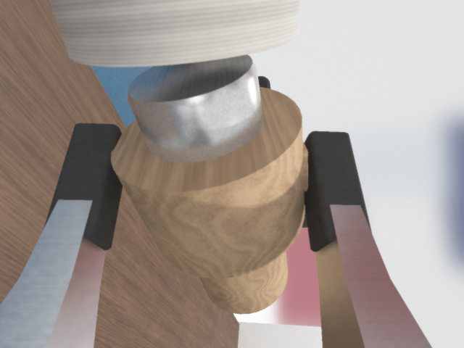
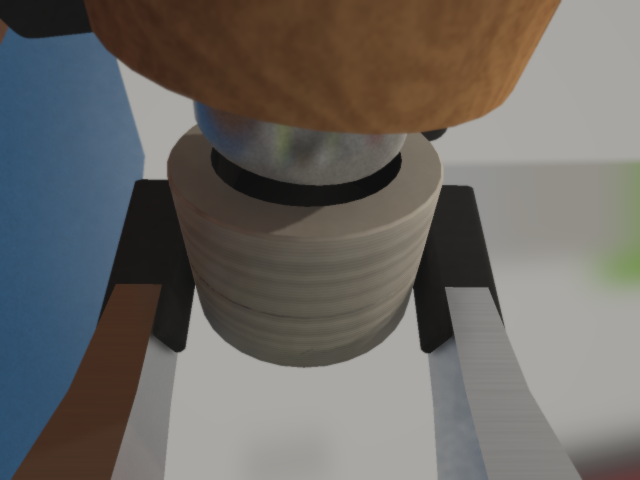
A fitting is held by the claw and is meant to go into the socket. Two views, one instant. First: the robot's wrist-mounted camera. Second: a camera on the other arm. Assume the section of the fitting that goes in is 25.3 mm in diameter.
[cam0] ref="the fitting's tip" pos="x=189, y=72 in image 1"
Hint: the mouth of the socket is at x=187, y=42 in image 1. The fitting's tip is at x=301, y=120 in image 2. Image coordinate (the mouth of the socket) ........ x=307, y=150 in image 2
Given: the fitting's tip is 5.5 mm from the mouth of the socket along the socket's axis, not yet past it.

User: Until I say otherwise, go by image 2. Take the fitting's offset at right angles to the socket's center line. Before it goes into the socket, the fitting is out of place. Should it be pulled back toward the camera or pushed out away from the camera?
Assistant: Pushed out
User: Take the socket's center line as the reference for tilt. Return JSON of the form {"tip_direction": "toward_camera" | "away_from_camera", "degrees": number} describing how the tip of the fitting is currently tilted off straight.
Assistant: {"tip_direction": "away_from_camera", "degrees": 7}
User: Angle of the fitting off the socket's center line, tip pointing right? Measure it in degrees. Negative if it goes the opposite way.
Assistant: -6
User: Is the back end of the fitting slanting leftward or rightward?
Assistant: It slants rightward.
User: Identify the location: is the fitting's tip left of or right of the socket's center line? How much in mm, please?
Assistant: 0.7 mm left
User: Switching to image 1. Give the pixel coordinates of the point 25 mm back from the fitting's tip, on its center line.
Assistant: x=217, y=172
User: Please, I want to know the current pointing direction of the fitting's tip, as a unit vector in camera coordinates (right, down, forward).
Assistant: [-0.18, -0.76, -0.62]
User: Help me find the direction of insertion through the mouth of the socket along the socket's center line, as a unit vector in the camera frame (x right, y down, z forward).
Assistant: [-0.07, -0.84, -0.53]
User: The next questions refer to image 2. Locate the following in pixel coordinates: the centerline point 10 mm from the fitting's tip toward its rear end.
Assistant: x=312, y=36
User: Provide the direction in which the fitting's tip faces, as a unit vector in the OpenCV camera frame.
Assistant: [-0.15, 0.66, 0.74]
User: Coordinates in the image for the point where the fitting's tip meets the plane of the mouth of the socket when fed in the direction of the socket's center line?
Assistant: x=301, y=160
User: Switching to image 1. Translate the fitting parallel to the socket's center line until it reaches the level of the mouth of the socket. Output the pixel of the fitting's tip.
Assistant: x=185, y=40
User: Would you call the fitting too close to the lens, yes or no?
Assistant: No
